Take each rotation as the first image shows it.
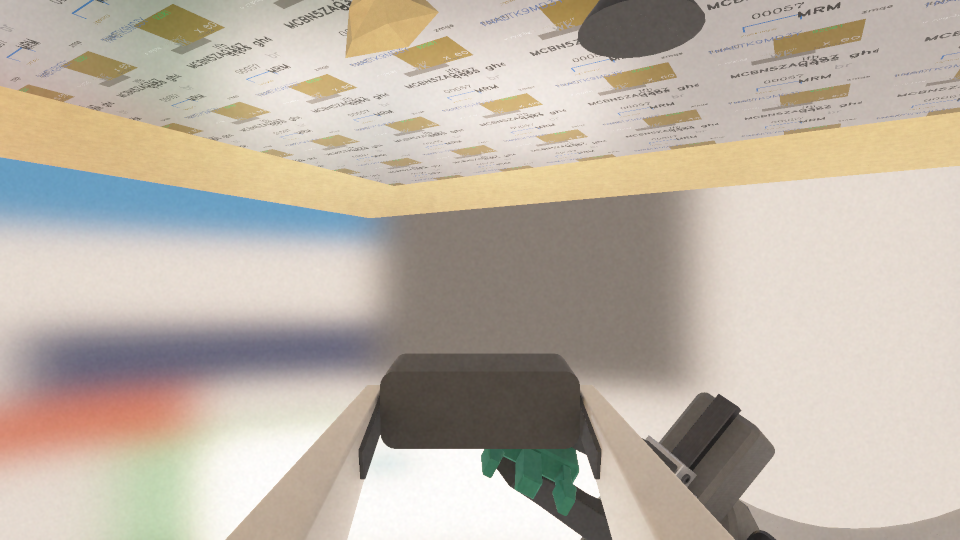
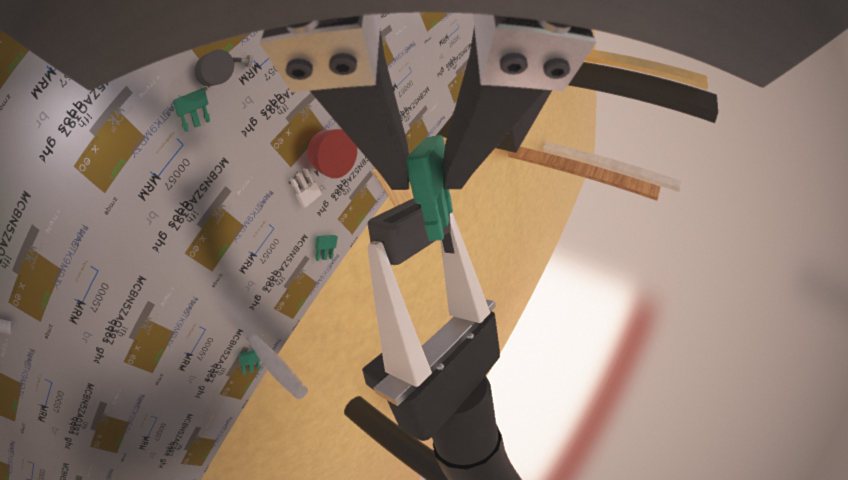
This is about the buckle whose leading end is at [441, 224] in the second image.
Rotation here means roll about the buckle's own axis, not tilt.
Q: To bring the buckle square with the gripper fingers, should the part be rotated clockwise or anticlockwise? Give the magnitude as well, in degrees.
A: clockwise, 13.3°

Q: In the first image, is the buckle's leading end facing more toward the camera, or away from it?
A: toward

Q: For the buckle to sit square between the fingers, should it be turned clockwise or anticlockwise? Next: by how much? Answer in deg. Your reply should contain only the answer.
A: clockwise, 13.3°

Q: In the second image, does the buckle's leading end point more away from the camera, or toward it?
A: away
